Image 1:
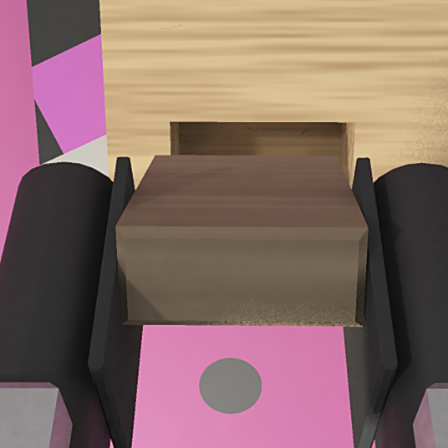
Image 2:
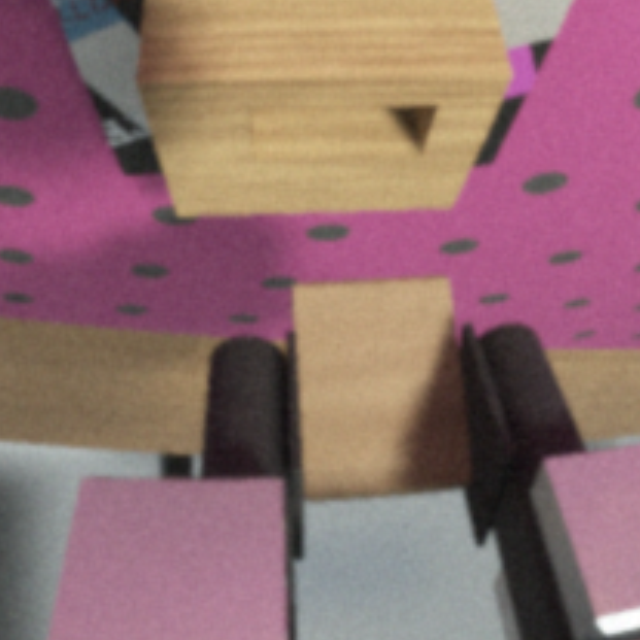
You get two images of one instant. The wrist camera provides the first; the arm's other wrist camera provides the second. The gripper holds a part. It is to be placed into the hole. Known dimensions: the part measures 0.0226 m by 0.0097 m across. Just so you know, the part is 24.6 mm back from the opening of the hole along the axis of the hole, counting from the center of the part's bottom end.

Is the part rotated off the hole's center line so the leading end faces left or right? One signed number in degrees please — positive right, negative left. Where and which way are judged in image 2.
-0.9
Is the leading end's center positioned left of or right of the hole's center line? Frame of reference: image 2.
right
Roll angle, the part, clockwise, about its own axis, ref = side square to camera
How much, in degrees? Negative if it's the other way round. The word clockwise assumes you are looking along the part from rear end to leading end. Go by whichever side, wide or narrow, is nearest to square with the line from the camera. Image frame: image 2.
7.8
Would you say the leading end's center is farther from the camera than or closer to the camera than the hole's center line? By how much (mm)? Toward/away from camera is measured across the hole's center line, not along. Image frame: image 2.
farther, 3.8 mm
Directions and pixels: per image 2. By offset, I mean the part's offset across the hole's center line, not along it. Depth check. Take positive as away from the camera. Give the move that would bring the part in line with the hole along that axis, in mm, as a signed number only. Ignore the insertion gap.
-3.8
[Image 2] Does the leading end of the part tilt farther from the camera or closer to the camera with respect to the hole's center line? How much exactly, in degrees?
closer, 0.2°
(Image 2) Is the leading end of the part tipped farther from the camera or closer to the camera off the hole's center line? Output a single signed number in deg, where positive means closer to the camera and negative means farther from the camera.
0.2
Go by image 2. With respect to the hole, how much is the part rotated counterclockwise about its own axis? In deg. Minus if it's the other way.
0.0
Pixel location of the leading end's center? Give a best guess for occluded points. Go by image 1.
(245, 191)
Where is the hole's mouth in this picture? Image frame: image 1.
(262, 171)
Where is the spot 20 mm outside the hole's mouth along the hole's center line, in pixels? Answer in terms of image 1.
(265, 207)
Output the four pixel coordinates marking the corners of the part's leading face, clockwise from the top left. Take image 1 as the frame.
(163, 160), (328, 161), (326, 221), (165, 220)
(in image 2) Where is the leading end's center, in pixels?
(367, 288)
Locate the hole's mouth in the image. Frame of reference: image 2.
(341, 134)
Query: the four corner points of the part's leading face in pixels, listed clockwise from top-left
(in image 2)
(298, 282), (441, 275), (430, 292), (297, 299)
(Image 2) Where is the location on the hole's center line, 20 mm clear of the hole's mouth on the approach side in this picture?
(350, 251)
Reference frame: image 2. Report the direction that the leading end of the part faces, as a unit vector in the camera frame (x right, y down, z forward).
[-0.04, -0.90, 0.44]
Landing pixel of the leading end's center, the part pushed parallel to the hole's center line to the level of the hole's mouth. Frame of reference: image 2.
(355, 145)
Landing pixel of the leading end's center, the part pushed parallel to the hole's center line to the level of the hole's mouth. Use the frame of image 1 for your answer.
(245, 149)
